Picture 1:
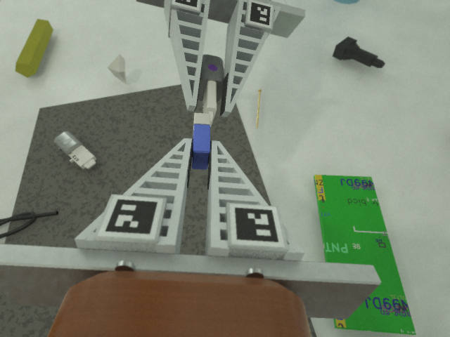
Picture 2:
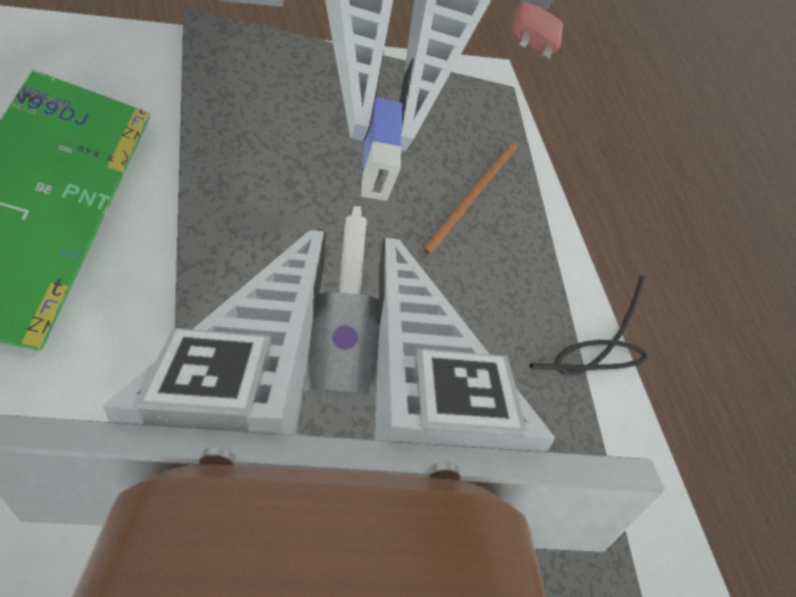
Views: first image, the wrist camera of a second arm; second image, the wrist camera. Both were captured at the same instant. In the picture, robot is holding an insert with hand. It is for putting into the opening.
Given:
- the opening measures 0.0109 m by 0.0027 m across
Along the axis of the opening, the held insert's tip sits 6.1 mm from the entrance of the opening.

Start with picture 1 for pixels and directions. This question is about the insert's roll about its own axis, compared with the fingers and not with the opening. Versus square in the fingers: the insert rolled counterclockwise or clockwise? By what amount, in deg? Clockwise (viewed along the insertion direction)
0°
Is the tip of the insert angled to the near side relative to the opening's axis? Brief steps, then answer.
Tip at (208, 125)
50 mm back along its center line: (209, 70)
If it were straight, that would be at (208, 68)
The difference has a component of 1.9 px to the far side
At about 1.22 px/mm, that's 1.9 / 1.22 = 1.6 mm
Its tail end leans asin(1.6 / 50) = 2° that way, so its tip points to the near side
Final answer: yes
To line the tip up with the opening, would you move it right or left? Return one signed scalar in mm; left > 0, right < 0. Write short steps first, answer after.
Tip at (208, 125), opening at (201, 123)
Gap along the axis ≈ 6.1 mm
Pushed straight in, it lands at (208, 134)
Its miss has a component of 7.7 px right
Scale that way ≈ 1.83 px/mm
Offset = 7.7 / 1.83 = 4.2 mm
Final answer: 4.2
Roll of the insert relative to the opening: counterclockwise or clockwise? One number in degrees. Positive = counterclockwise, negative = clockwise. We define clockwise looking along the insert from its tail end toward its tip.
7
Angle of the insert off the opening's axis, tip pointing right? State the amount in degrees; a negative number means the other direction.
-1
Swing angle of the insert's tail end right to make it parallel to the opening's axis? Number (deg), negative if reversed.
-1
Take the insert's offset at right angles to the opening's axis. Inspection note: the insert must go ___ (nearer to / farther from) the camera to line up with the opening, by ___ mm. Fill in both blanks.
Nearer to, 8.7 mm
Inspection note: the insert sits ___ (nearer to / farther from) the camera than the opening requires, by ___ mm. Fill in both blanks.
Farther from, 8.7 mm
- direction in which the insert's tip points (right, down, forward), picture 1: [0.01, 0.83, -0.57]
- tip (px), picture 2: (356, 213)
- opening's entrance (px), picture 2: (379, 182)
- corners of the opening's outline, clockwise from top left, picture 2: (379, 169), (389, 171), (380, 194), (371, 192)
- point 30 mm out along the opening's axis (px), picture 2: (375, 276)
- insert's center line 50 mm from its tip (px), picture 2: (340, 384)
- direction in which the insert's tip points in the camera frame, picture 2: [0.05, -0.91, 0.40]
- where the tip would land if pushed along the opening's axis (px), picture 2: (357, 196)
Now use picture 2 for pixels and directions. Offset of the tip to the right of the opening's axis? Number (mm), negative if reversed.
-6.1
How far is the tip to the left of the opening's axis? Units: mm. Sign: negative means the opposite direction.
6.1
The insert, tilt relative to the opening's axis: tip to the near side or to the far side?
near side
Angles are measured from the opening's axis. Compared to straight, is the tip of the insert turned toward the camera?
Yes
